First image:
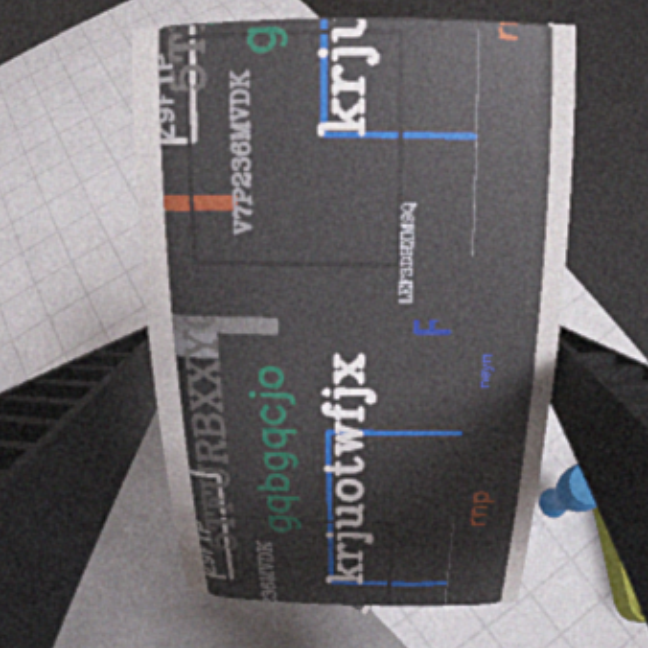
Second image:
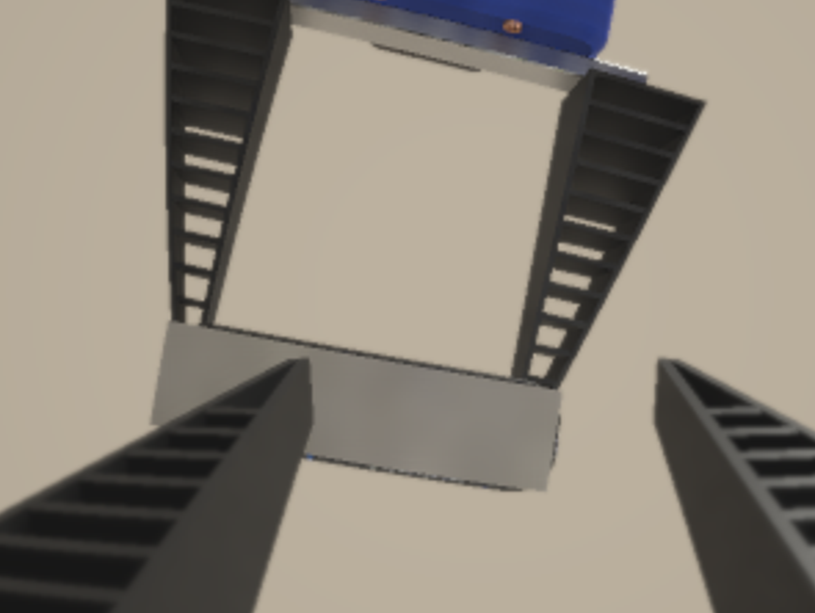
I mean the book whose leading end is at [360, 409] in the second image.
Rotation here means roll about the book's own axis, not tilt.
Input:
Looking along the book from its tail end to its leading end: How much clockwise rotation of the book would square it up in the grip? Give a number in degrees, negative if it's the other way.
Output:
-2

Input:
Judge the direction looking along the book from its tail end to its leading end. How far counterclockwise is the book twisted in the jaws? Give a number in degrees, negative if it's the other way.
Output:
-2

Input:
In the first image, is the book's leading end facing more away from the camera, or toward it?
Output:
Away

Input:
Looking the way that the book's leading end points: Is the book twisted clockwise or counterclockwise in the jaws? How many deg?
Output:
2° clockwise
